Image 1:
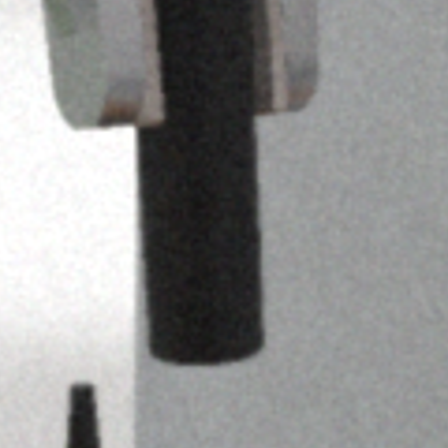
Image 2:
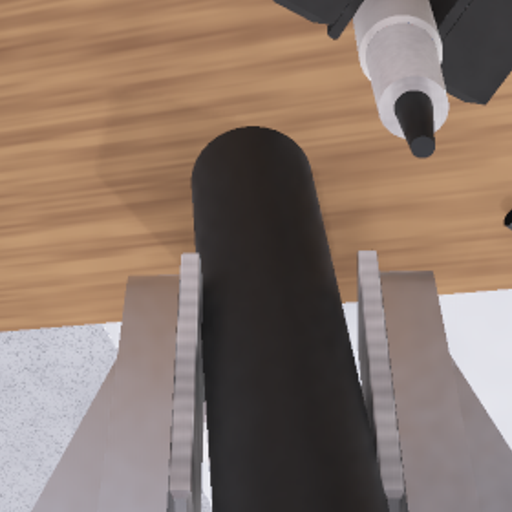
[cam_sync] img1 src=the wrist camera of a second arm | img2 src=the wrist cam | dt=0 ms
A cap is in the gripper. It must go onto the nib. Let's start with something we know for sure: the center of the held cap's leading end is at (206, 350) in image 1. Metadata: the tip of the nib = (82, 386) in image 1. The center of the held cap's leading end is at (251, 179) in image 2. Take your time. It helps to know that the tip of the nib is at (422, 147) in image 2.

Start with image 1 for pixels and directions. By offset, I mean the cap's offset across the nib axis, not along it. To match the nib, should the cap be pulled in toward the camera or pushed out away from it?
Pulled in
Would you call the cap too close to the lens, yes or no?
No
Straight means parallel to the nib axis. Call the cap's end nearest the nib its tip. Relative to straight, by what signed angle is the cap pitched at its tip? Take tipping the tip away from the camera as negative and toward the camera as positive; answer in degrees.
-2°
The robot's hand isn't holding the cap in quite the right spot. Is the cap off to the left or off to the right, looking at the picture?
It's off to the right.
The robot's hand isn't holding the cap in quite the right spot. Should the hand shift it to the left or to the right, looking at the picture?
It should shift it to the left.
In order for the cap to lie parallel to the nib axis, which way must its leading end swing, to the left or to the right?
Left
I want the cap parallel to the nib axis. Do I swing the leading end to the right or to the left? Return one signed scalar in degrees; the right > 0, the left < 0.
-3
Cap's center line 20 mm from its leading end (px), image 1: (195, 139)
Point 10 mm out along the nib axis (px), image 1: (80, 276)
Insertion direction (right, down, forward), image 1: [0.01, 0.95, 0.32]
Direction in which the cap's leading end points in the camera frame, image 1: [0.07, 0.93, 0.35]
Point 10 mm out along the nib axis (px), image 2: (434, 198)
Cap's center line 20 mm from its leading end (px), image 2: (267, 291)
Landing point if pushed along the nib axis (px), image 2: (251, 177)
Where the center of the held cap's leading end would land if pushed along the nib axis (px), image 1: (206, 355)
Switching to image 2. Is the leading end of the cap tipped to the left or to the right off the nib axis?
Left
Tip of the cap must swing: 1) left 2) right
2
